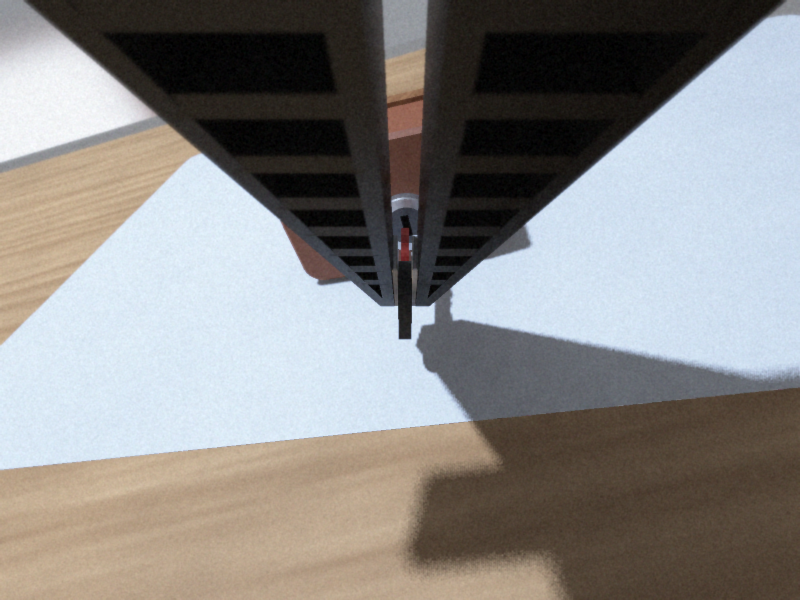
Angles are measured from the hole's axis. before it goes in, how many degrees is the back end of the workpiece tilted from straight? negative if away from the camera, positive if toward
-6.5°

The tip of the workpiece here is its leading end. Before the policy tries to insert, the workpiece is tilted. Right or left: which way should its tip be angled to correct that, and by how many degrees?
Right, 3.0 degrees

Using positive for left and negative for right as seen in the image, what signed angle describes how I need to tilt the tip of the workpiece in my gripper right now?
-3.0°

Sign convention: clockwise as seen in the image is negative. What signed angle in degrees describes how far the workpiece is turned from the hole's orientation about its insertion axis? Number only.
-13.4

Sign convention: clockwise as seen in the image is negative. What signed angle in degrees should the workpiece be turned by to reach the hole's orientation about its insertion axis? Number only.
13.4

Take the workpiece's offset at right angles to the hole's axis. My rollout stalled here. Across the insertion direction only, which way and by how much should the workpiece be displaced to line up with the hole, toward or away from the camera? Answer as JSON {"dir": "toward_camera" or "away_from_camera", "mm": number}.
{"dir": "away_from_camera", "mm": 3.1}

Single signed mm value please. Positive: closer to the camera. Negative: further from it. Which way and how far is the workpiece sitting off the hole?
3.1

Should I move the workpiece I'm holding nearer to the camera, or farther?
I should move it farther.
